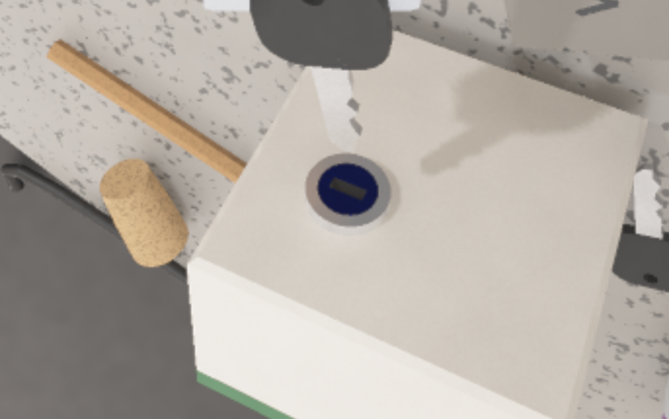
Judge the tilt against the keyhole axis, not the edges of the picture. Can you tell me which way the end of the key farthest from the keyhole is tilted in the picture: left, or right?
Left
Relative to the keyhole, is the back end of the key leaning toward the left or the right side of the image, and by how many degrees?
Toward the left side, 11 degrees
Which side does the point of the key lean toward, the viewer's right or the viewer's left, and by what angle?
The viewer's right, 11°
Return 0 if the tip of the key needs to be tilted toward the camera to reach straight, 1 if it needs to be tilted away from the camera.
0
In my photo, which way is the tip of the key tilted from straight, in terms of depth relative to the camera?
Away from the camera
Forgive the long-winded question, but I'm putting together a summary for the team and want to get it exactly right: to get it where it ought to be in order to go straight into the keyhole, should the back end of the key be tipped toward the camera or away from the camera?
Away
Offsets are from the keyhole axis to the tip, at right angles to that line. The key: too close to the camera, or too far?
Too close
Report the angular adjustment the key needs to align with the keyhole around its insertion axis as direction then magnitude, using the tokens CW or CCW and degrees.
CW 10
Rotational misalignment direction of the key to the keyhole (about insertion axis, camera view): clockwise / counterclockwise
counterclockwise
